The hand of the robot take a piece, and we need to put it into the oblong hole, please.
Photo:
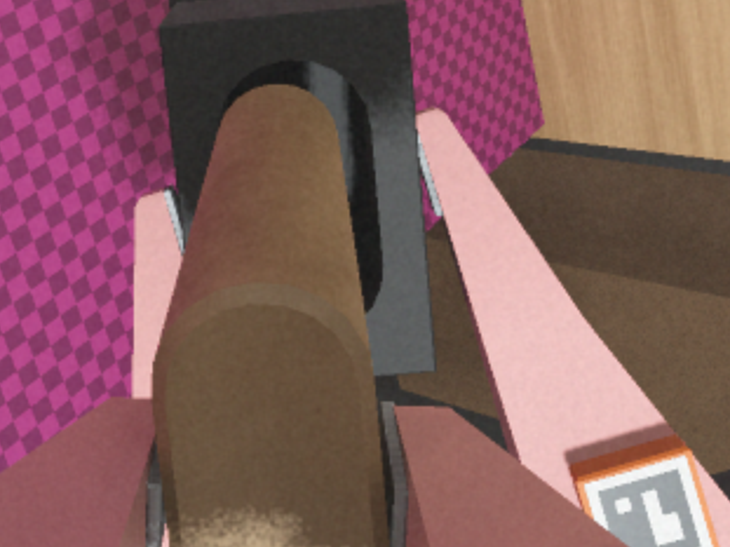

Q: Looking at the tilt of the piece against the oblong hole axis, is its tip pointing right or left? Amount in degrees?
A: 0 degrees
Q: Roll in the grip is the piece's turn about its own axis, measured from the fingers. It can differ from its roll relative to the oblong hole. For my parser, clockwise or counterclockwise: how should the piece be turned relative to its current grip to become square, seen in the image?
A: clockwise
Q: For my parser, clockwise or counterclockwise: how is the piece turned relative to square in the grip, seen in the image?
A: counterclockwise
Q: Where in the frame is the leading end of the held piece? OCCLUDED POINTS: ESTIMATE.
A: (285, 209)
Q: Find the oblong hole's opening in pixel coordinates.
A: (300, 203)
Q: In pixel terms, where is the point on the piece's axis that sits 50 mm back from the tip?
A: (280, 349)
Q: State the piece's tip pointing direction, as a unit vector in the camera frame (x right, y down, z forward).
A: [0.01, -0.17, 0.99]
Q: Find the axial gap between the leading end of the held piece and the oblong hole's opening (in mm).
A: 2.2 mm
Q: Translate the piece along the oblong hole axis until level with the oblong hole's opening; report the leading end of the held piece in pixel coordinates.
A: (285, 204)
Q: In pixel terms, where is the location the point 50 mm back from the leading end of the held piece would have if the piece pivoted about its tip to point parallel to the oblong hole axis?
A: (280, 349)
